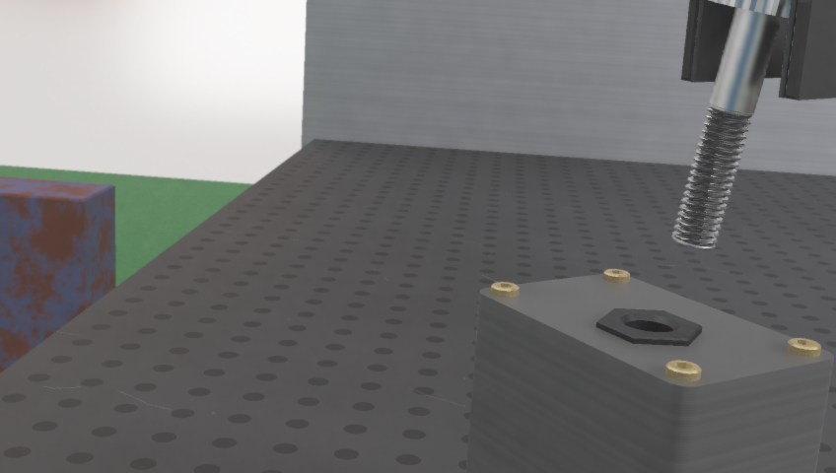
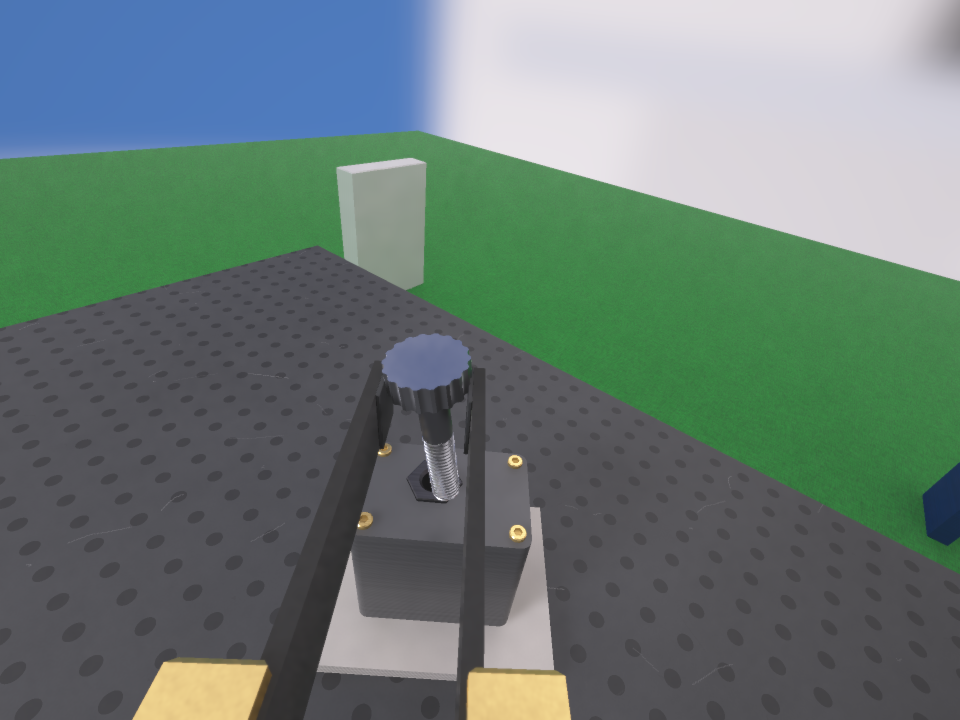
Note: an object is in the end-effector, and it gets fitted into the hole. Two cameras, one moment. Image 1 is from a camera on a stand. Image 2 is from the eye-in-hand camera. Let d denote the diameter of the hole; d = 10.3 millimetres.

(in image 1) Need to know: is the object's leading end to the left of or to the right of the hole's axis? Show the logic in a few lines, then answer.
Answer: Lower end at (692, 242), hole at (649, 322)
Gap along the axis ≈ 15.2 mm
Pushed straight in, it lands at (685, 307)
Its miss has a component of 33.2 px to the right
Scale that way ≈ 4.66 px/mm
Offset = 33.2 / 4.66 = 7.1 mm
=> right
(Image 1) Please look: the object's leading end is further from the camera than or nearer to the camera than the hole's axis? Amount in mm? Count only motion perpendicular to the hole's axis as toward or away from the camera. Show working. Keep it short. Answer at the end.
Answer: Image 1: lower end at (692, 242), hole at (649, 322)
Image 2: lower end at (446, 489), hole at (434, 479)
Let g be the gap along the axis, d the offset away from image 1's camera, and s the offset to the right in image 1
s ≈ 7.1 mm
In image 1 it looks 18.9 mm out along the axis: 0.96 g + 0.29 d = 18.9
In image 2 it looks -3.5 mm out along the axis: 0.62 g - 0.6 d - 0.5 s = -3.5
Solving: g = 15.0 mm, d = 15.4 mm
=> further, 15.4 mm
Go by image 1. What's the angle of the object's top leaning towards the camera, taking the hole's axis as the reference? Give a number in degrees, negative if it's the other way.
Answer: 3
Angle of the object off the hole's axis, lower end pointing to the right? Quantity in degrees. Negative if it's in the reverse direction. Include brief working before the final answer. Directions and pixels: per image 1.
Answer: Lower end at (692, 242)
50 mm back along its center line: (756, 20)
If it were straight, that would be at (720, 15)
The difference has a component of 35.7 px to the right
At about 4.92 px/mm, that's 35.7 / 4.92 = 7.3 mm
Its top leans asin(7.3 / 50) = 8° that way, so its lower end points to the left
=> -8
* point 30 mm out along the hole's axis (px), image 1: (665, 185)
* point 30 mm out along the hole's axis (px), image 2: (438, 427)
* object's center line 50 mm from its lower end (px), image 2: (430, 388)
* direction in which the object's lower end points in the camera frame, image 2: [0.02, 0.76, 0.65]
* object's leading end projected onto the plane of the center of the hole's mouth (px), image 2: (444, 514)
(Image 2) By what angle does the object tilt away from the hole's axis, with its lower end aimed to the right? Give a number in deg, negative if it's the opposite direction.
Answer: 8
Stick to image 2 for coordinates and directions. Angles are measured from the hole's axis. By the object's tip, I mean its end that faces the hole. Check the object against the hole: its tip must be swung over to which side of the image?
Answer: Left
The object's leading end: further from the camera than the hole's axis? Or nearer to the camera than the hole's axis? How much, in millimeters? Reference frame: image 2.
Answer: nearer, 16.3 mm
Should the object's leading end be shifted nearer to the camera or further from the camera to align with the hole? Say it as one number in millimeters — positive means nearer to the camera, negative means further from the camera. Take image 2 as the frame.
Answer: -16.3
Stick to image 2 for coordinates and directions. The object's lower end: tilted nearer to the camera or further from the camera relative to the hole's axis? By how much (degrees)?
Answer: further, 4 deg
